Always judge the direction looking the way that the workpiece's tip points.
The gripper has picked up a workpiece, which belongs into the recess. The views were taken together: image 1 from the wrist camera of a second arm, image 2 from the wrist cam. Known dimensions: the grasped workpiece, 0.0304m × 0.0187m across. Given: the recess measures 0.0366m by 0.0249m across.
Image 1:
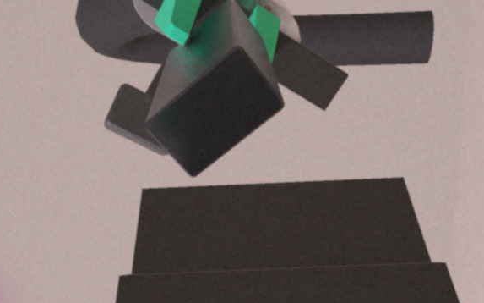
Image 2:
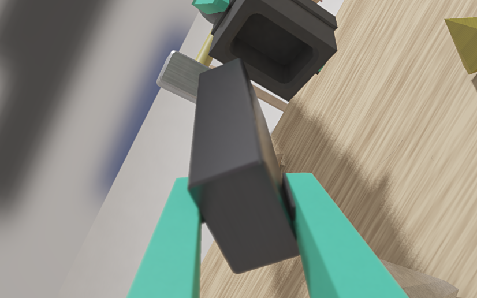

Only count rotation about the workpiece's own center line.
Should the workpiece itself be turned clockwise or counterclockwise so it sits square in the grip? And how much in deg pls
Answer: 21° clockwise

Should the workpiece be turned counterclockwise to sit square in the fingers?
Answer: no

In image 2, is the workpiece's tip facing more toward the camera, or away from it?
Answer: away
